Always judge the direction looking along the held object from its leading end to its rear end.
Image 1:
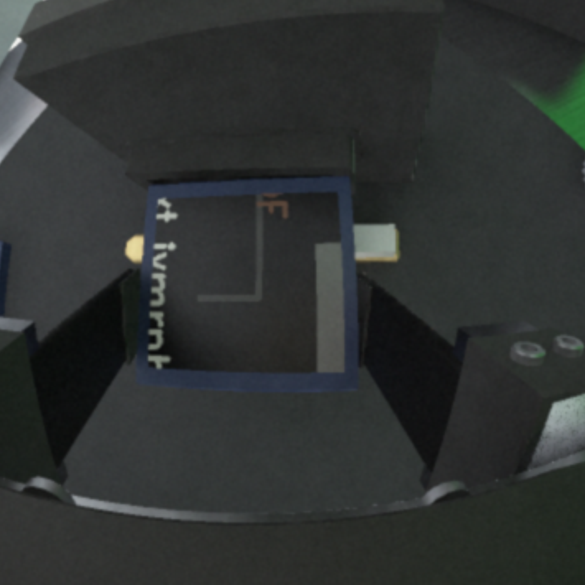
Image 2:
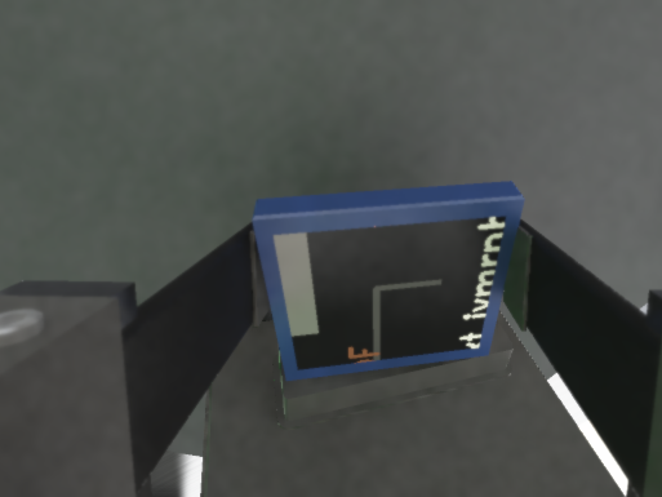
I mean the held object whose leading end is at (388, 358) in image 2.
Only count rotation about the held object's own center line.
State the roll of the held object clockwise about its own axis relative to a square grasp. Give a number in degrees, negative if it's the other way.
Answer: 8.8
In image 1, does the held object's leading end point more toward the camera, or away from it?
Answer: Away
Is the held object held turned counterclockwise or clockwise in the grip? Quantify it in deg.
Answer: Clockwise, 8.8°
